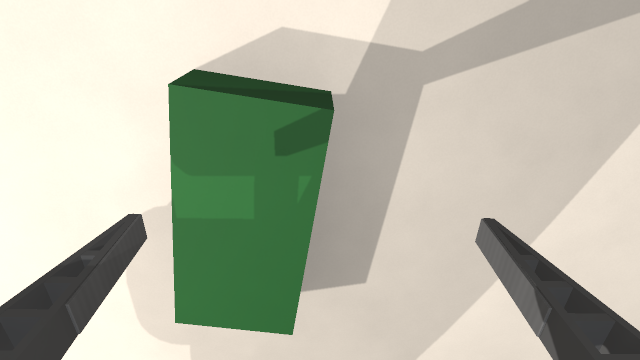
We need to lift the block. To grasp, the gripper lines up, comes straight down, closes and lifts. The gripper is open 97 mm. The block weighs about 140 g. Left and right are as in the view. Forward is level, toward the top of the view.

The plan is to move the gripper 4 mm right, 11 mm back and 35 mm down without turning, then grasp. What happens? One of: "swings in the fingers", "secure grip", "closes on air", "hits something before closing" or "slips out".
hits something before closing

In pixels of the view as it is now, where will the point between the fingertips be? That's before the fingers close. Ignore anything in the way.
[324, 198]

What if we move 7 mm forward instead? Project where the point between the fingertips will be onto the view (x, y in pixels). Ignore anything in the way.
[312, 208]
